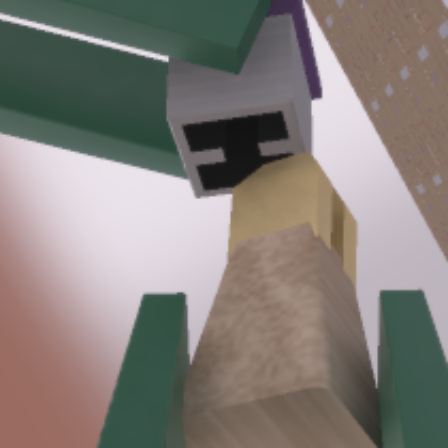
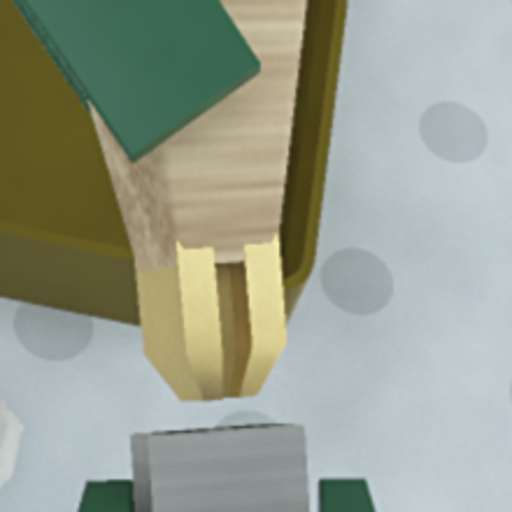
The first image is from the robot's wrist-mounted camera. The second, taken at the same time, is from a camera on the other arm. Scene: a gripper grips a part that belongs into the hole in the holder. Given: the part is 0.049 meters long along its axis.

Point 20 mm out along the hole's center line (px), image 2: [202, 266]
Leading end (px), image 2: [218, 398]
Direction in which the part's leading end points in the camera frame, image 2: [0.09, 0.98, 0.16]
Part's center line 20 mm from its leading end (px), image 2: [204, 241]
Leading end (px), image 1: [296, 173]
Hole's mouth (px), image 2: [213, 429]
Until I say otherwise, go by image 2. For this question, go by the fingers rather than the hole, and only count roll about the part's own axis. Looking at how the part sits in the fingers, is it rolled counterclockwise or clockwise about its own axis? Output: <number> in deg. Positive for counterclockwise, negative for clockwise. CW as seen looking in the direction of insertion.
25.1
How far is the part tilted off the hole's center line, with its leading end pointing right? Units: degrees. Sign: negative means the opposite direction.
1.2
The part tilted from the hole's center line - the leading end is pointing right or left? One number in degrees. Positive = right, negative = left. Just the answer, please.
1.2
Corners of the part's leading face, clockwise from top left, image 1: [263, 164], [309, 150], [329, 182], [285, 195]
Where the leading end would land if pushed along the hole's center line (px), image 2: [220, 427]
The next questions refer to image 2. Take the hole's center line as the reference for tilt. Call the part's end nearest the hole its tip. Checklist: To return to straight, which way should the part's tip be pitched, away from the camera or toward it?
The tip should be pitched 2.7° toward the camera.
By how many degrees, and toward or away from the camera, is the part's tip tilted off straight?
2.7 degrees, away from the camera.
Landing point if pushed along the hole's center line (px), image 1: [296, 155]
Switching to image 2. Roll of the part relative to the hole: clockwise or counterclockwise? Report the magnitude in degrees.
15.2° counterclockwise
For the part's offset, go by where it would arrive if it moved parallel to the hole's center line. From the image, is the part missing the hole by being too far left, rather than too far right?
No
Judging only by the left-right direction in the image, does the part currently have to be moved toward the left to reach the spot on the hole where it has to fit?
Yes
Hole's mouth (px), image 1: [241, 152]
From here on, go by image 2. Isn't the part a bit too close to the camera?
No
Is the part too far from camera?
Yes
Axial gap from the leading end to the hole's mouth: 3.7 mm
